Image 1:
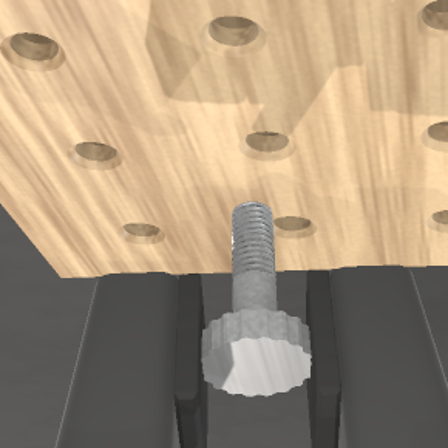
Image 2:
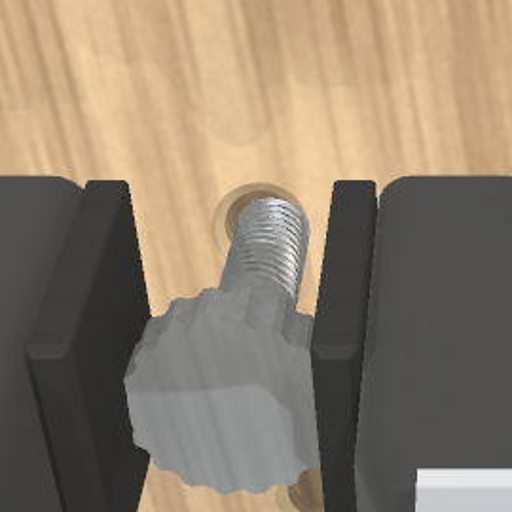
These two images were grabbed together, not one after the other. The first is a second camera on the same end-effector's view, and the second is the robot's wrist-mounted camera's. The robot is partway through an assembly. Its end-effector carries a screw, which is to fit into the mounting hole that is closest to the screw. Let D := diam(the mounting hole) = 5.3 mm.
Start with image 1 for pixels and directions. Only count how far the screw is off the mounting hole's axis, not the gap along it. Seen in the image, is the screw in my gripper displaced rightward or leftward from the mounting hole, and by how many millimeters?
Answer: Leftward, 1.5 mm
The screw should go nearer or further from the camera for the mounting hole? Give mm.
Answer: Nearer, 2.7 mm.
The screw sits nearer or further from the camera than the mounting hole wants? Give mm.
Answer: Further, 2.7 mm.
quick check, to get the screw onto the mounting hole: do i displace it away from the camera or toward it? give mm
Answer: toward the camera, 2.7 mm
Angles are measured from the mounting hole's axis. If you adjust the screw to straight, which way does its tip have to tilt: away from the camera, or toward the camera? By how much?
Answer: Toward the camera, 11 degrees
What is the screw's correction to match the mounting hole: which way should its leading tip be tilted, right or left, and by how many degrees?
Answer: Right, 3 degrees
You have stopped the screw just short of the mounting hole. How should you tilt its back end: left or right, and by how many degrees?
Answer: Left, 3°
